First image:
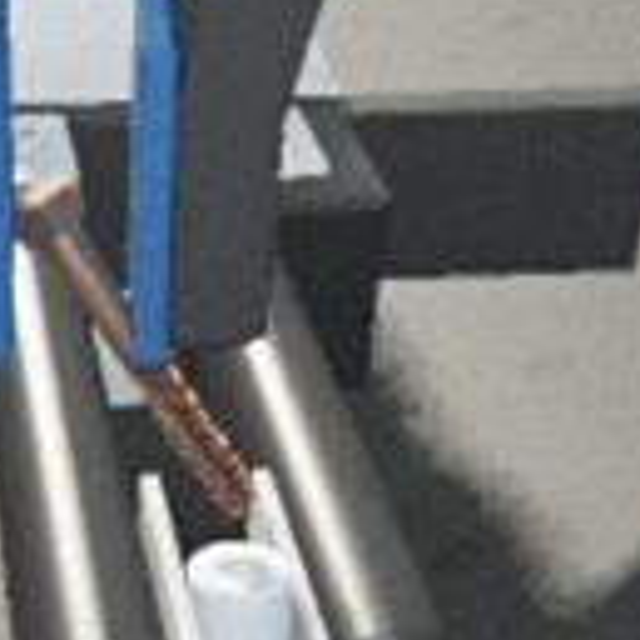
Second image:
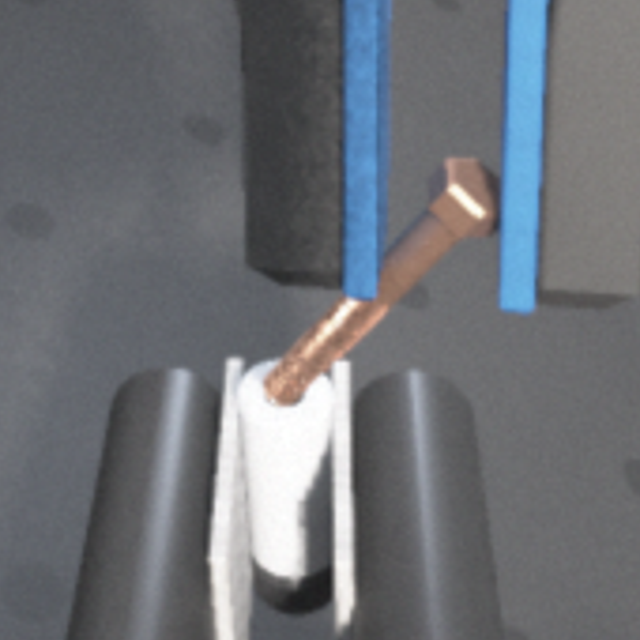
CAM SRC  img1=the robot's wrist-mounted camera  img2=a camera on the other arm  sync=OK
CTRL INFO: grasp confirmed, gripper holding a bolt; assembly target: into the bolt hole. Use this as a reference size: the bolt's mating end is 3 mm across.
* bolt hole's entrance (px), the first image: (242, 567)
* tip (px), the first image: (239, 503)
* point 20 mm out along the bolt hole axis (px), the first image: (255, 294)
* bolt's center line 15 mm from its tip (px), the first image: (124, 332)
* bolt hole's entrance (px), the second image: (284, 391)
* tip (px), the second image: (278, 390)
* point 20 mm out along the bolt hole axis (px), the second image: (271, 191)
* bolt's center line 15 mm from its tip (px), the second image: (387, 280)
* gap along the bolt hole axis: 3.3 mm
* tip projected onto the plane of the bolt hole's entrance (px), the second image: (280, 421)
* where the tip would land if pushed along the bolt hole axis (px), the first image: (237, 545)
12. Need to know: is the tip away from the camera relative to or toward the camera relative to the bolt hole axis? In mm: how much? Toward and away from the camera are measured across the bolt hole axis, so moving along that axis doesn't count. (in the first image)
3.1 mm away
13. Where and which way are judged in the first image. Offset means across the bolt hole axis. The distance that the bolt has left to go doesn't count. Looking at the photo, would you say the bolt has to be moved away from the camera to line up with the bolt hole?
No
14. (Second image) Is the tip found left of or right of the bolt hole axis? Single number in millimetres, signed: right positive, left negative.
-0.5
